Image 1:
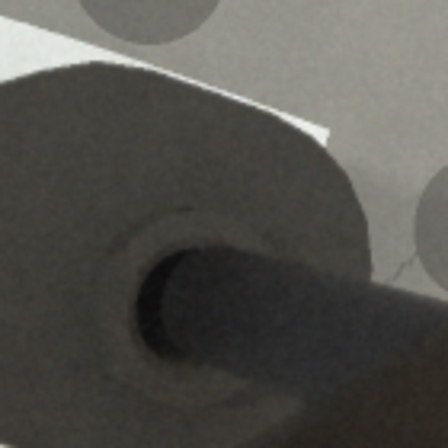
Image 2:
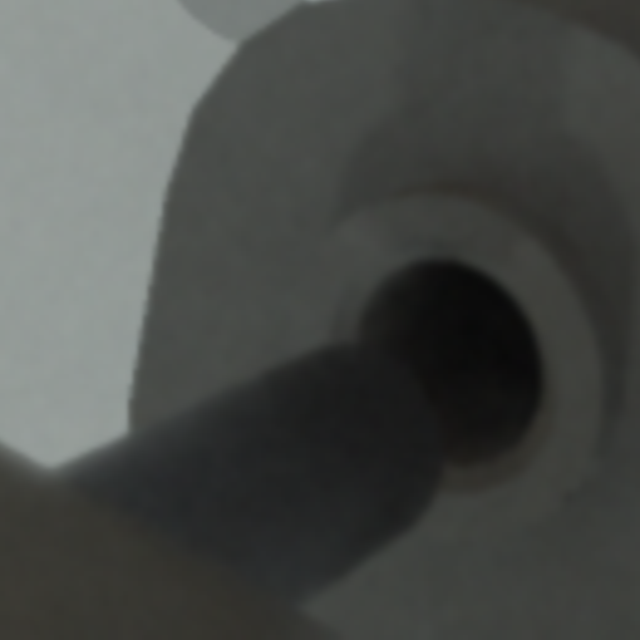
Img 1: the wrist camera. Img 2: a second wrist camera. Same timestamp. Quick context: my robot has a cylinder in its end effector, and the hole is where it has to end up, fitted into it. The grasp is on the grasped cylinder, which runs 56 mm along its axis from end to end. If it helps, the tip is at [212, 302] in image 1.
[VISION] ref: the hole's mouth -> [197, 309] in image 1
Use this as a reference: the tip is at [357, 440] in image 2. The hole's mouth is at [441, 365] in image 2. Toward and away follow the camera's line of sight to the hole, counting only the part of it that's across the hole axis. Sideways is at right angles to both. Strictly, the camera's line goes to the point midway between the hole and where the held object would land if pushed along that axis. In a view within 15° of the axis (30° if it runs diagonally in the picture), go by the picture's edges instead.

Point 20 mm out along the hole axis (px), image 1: [335, 353]
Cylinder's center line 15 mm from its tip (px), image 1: [331, 343]
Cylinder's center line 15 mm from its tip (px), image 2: [204, 527]
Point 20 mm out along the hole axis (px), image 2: [242, 484]
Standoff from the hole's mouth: 6.5 mm
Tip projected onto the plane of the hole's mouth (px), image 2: [415, 404]
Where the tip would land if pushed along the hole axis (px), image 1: [176, 291]

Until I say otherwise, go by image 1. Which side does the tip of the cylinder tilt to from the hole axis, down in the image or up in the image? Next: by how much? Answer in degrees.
Up, 1.1 deg

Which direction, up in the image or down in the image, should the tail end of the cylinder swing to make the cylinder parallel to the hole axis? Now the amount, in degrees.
Up, 1.1 deg

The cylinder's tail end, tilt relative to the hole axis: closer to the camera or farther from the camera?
Farther

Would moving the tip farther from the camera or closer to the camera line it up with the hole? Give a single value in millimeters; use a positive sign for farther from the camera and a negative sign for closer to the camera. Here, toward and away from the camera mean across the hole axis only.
1.8

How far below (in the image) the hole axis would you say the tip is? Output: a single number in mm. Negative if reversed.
-0.7
